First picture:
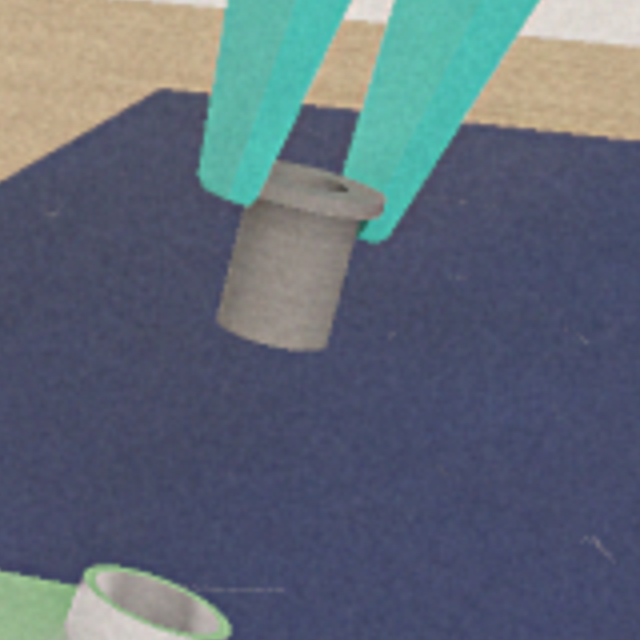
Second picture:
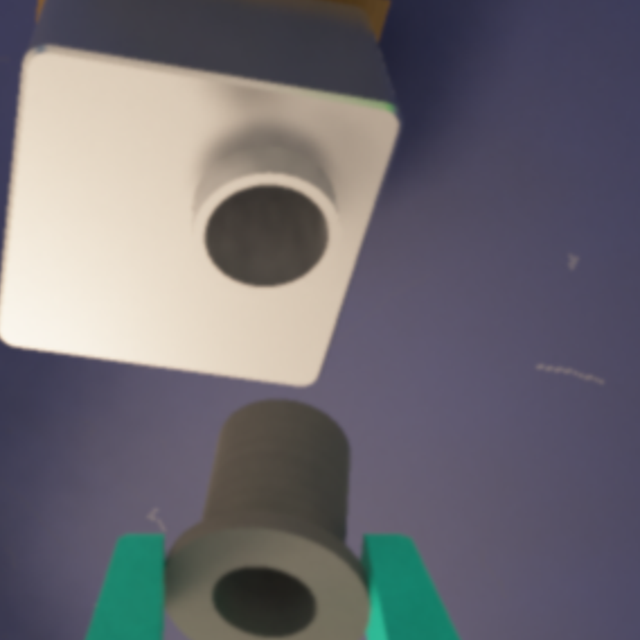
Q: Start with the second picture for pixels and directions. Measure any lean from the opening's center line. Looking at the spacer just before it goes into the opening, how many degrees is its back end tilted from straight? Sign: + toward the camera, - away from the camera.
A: +3°

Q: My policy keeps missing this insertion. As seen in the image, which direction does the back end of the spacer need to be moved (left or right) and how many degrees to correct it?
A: Right, 9 degrees
